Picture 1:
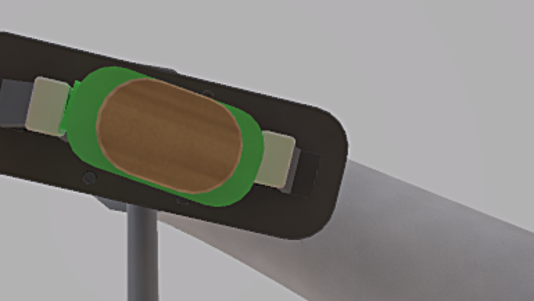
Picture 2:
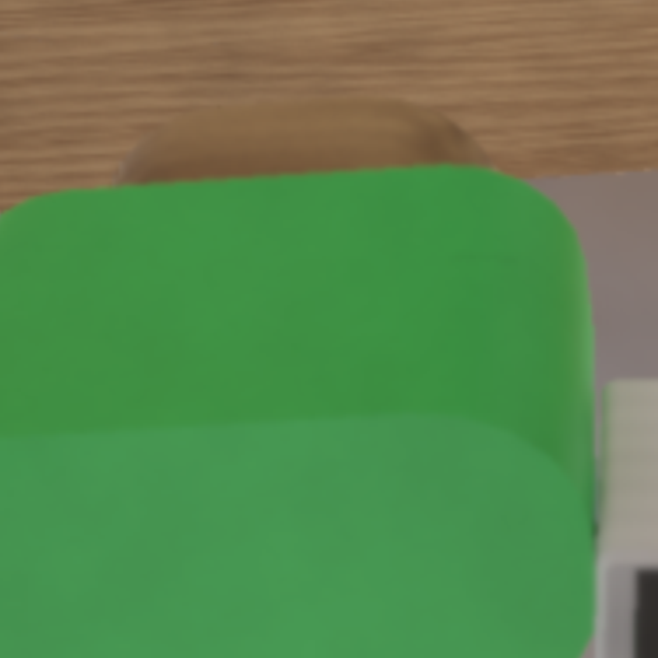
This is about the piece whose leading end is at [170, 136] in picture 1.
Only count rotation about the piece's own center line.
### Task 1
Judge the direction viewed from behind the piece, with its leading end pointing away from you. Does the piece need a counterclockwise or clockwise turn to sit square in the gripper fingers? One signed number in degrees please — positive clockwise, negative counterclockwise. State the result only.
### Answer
+6
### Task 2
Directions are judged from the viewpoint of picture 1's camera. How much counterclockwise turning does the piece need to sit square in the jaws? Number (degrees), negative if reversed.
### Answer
+6
